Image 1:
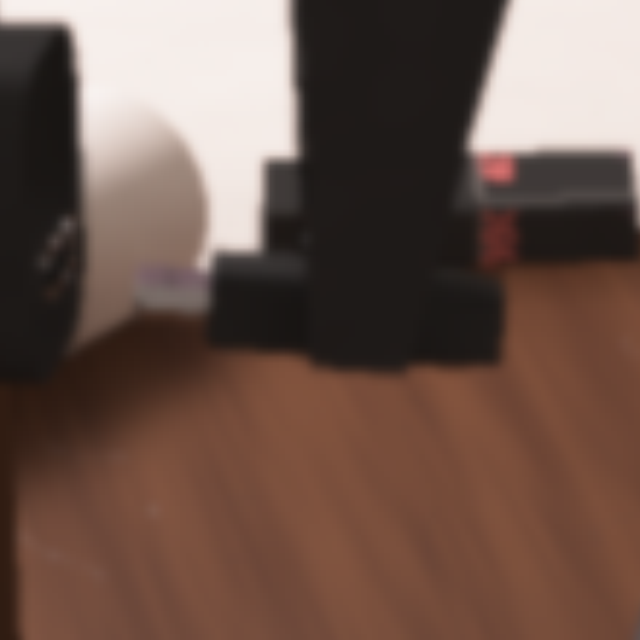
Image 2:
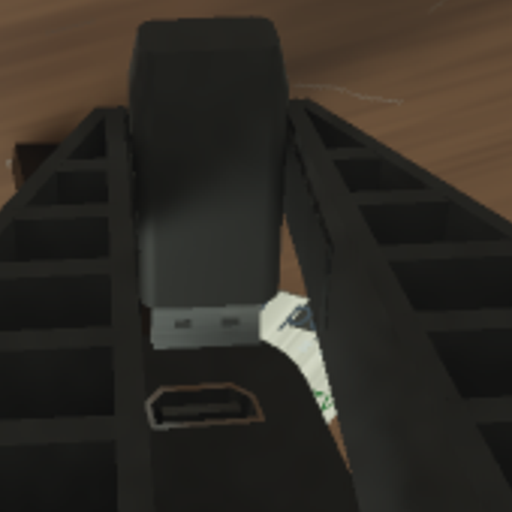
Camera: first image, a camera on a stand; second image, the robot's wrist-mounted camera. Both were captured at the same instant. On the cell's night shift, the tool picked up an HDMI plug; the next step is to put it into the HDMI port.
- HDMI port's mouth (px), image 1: (60, 260)
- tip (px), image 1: (134, 291)
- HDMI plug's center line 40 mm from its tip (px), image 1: (462, 318)
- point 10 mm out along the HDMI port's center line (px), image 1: (141, 262)
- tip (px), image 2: (204, 336)
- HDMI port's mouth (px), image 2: (202, 405)
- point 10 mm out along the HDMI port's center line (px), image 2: (219, 354)
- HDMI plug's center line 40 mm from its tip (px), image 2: (207, 70)
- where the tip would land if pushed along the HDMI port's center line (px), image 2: (190, 381)
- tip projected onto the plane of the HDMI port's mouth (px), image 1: (62, 289)
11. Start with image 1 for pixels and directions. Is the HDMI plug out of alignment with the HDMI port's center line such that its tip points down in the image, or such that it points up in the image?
up
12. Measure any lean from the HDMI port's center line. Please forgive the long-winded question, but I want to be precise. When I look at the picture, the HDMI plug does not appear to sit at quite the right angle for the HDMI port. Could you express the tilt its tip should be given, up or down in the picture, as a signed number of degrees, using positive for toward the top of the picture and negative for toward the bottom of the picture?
-3°
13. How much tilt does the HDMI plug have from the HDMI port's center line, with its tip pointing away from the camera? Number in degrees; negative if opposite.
-13
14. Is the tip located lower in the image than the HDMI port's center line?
yes
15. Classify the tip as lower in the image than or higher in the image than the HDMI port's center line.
lower
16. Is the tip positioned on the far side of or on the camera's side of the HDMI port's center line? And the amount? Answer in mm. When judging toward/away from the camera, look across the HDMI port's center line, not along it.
far side, 2 mm
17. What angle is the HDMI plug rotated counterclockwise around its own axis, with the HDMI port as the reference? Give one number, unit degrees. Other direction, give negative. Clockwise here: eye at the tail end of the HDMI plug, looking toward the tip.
-11
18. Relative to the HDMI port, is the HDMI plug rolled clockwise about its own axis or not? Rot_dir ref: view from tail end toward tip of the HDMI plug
yes
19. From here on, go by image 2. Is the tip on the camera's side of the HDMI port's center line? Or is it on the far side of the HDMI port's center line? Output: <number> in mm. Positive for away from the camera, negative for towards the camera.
3
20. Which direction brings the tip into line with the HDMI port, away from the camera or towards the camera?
towards
